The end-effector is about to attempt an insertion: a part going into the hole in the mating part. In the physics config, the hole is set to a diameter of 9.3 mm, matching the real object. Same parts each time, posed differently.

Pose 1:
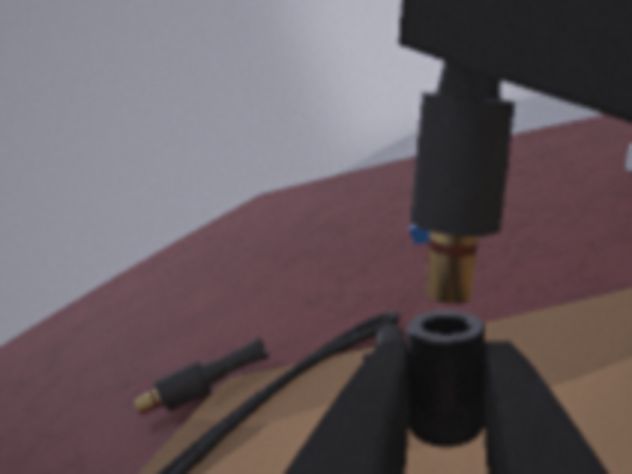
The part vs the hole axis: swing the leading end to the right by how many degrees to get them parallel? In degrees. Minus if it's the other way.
+5.5

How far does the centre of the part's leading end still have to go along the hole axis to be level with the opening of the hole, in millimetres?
7.3 mm

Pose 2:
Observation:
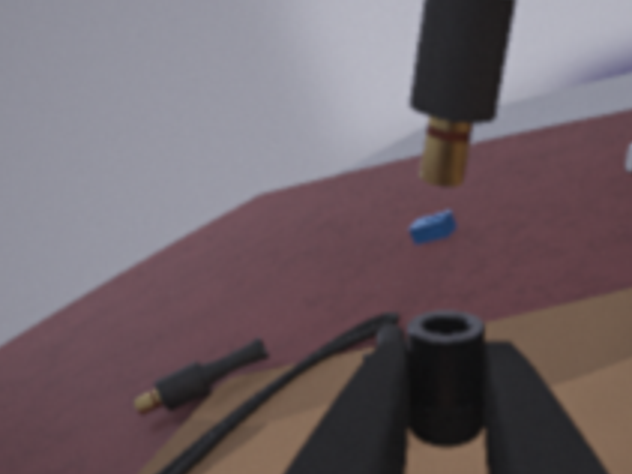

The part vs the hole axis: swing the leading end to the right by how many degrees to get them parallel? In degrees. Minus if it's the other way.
+8.5

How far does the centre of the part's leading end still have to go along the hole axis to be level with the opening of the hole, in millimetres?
27.1 mm

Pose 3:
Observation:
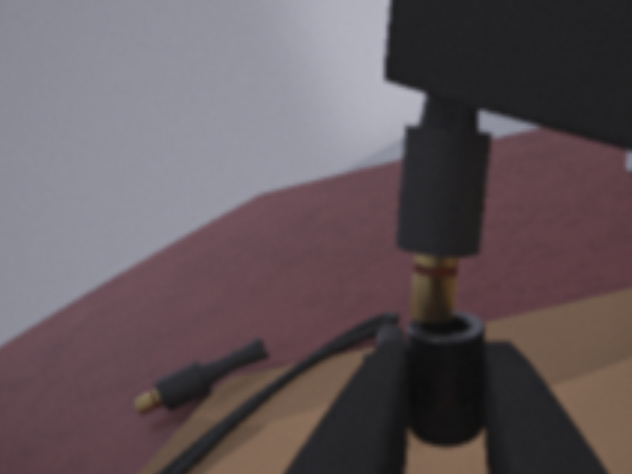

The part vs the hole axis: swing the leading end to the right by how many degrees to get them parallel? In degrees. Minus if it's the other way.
+5.3

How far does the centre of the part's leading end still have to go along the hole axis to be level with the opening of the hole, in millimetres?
0.7 mm

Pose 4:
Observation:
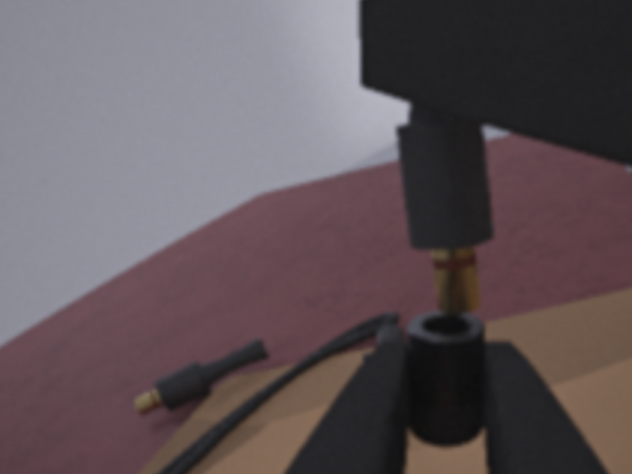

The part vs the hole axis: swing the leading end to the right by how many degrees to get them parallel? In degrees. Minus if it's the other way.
-6.4

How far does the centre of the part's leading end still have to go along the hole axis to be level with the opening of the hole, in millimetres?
2.1 mm

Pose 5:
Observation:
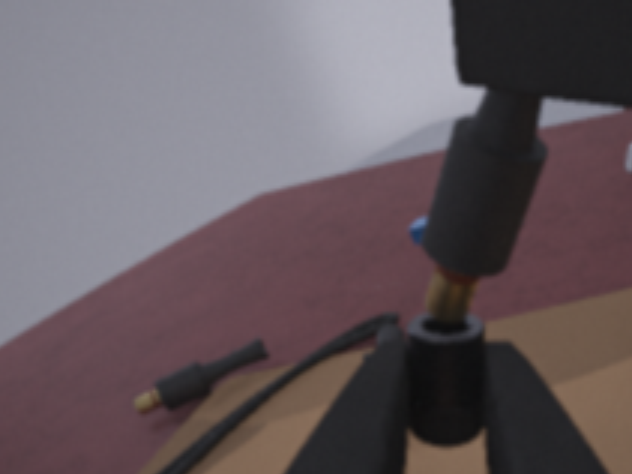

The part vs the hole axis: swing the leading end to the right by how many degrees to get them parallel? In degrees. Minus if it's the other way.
+14.4

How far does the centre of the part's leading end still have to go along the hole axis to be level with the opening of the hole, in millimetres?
3.3 mm
